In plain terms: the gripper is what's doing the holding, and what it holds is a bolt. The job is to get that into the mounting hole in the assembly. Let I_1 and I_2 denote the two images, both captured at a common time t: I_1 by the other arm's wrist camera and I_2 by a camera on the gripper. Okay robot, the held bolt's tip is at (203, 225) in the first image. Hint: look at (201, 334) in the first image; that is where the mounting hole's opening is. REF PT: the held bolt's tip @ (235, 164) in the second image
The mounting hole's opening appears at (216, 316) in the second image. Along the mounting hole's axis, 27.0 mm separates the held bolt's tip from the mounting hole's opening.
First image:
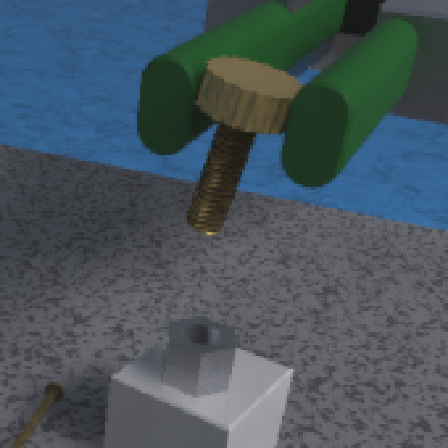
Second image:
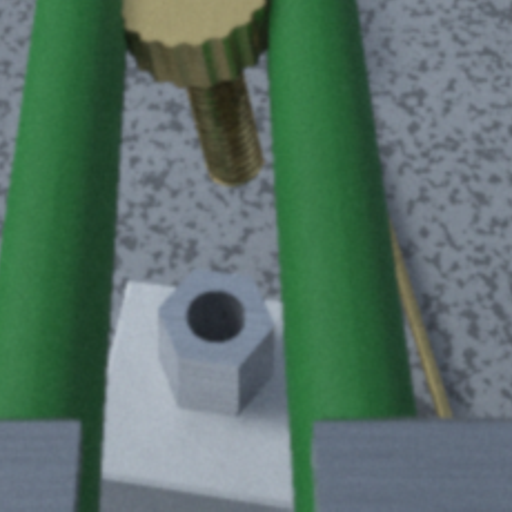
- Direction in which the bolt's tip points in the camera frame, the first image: [-0.20, 0.79, 0.58]
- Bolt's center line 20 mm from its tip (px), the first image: (235, 134)
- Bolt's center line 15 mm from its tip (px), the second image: (216, 85)

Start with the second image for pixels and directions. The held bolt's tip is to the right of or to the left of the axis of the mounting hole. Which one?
Right
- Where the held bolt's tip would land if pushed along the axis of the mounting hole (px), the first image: (186, 337)

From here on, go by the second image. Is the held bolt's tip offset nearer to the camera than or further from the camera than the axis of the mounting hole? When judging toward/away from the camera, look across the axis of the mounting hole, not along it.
Further
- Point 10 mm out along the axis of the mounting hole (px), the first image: (208, 294)
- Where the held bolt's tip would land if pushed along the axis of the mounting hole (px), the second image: (232, 295)

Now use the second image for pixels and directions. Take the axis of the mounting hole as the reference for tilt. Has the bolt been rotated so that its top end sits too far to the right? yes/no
no

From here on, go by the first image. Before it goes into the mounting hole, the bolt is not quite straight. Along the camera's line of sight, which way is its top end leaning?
Toward the camera
